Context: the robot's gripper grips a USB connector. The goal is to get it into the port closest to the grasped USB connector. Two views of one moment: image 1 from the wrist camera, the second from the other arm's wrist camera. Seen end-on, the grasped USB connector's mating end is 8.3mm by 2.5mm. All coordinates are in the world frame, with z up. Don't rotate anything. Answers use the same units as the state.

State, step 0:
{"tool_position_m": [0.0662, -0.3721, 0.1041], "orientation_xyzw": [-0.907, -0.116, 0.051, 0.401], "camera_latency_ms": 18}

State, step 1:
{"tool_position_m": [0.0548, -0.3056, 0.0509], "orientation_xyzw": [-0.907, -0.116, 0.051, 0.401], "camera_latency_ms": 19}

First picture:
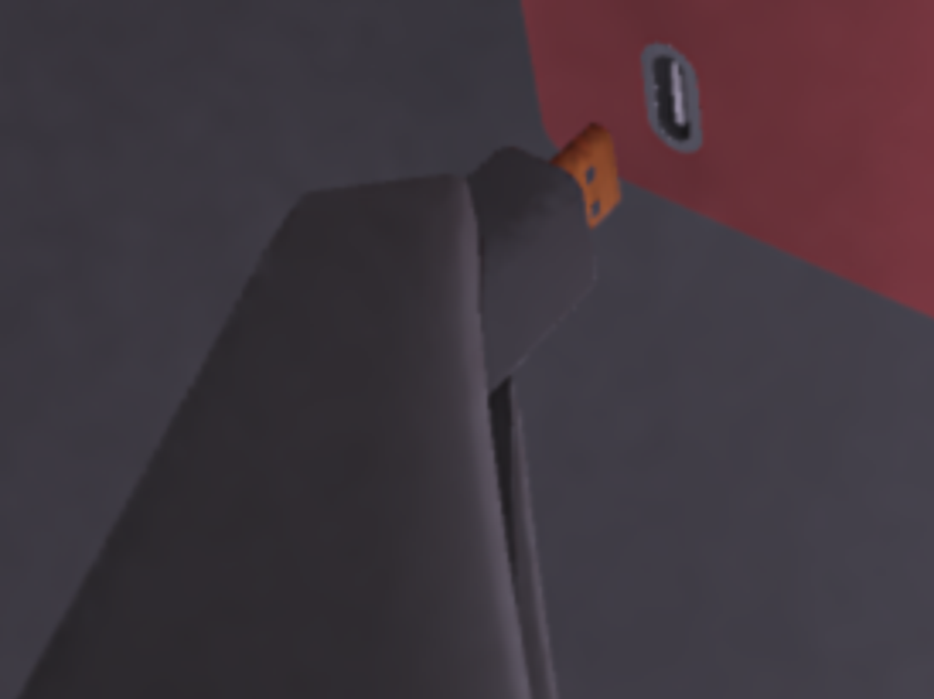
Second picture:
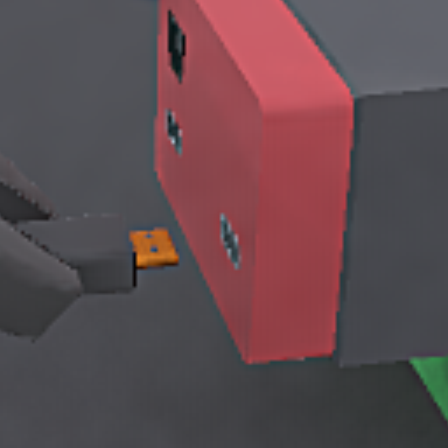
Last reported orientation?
[-0.907, -0.116, 0.051, 0.401]

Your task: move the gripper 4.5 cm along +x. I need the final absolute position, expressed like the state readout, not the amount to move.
[0.0998, -0.3056, 0.0509]
